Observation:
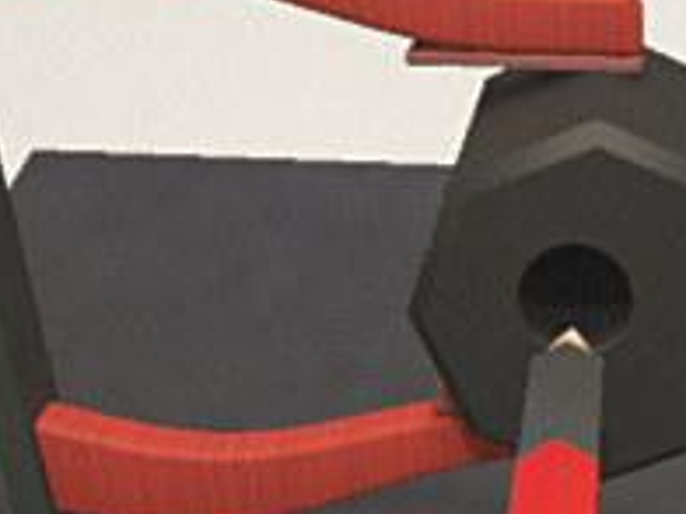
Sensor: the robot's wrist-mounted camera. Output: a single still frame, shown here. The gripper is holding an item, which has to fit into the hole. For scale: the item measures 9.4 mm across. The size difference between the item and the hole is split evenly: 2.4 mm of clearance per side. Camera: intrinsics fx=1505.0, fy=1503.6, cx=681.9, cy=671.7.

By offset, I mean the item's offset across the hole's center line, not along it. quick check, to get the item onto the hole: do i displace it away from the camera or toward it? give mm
toward the camera, 1 mm
